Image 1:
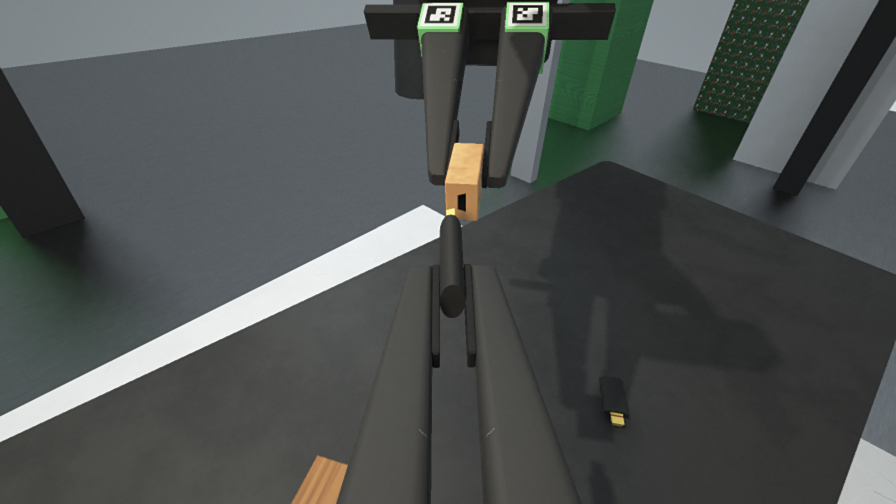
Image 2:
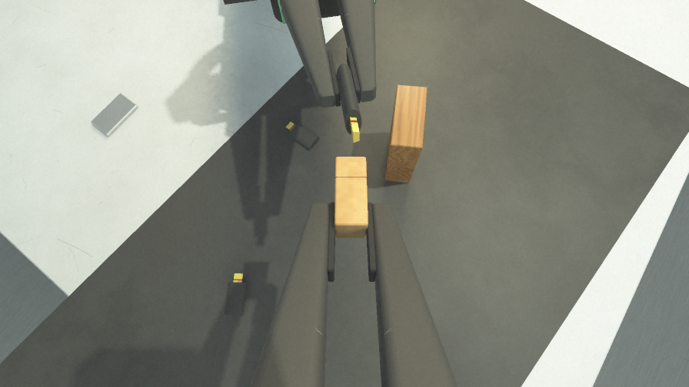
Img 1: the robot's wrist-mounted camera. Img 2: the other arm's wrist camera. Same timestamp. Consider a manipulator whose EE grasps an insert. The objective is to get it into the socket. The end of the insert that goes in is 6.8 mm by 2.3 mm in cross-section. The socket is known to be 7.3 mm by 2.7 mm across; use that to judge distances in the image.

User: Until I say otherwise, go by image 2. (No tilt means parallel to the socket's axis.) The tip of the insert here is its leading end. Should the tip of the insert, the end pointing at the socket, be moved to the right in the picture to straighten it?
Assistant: No

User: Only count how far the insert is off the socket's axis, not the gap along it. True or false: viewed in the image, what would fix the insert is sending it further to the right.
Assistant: False

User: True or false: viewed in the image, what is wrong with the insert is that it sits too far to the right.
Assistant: True

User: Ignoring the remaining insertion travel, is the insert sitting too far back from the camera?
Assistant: No.

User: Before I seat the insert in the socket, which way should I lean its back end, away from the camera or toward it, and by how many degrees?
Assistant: Toward the camera, by 5 degrees.

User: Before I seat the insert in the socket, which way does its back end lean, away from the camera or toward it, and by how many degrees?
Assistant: Away from the camera, by 5 degrees.
